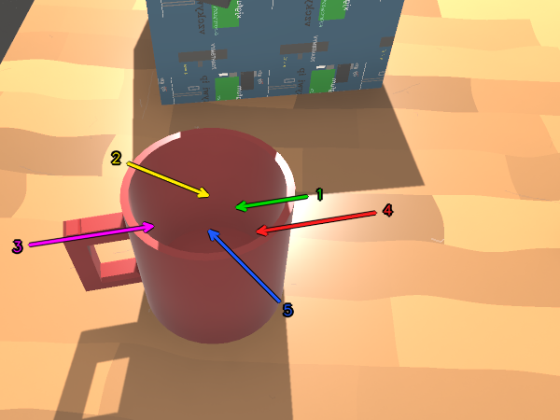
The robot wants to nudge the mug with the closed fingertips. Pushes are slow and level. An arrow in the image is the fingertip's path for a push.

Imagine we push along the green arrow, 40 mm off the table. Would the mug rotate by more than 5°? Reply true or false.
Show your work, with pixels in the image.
The push goes from (306, 196) to (237, 207).
In the image, it goes mostly left.
The center of mass is at (199, 248). Projected to the push's height, it's at (198, 239).
The push's line passes above the center of mass.
Pushing left, above the center of mass, turns it counterclockwise.
Answer: true
